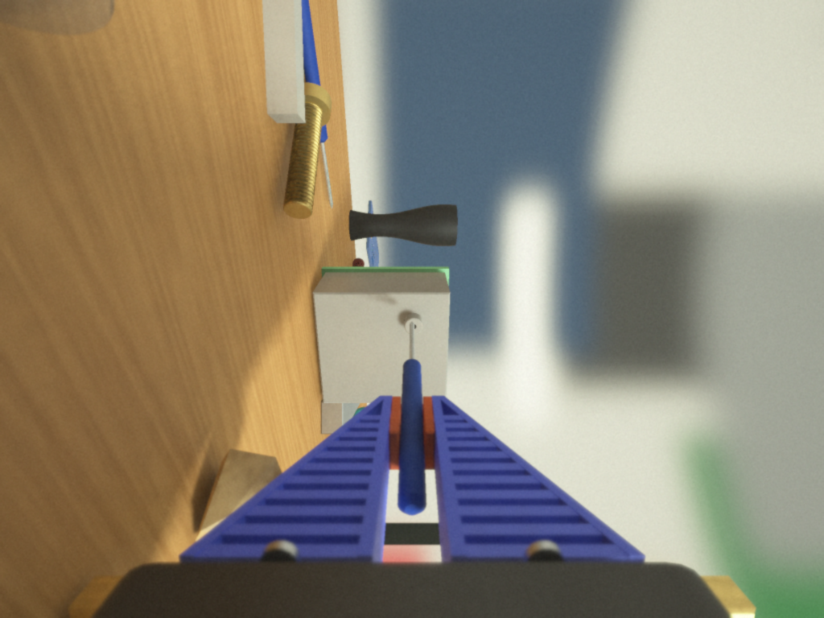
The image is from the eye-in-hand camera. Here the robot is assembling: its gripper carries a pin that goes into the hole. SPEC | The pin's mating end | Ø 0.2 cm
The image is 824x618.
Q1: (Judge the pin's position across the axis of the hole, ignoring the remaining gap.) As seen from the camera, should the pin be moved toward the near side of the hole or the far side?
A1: far

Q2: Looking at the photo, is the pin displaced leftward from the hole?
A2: Yes

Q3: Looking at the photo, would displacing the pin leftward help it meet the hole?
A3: No

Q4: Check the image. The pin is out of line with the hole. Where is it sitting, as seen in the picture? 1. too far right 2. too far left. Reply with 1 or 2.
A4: 2
